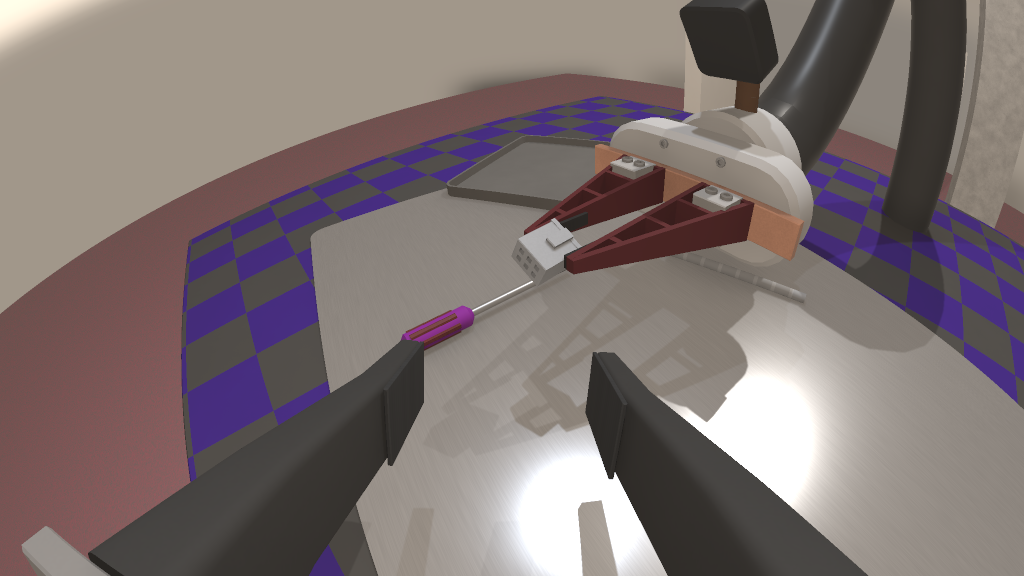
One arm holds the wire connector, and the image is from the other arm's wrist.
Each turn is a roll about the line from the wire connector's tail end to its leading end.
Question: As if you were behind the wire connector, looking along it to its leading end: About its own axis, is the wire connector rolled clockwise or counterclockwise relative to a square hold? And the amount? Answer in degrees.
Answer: counterclockwise, 28°
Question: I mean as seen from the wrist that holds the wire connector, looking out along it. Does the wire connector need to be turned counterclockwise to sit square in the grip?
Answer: no
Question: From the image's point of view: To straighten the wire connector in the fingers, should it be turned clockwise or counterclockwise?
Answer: counterclockwise
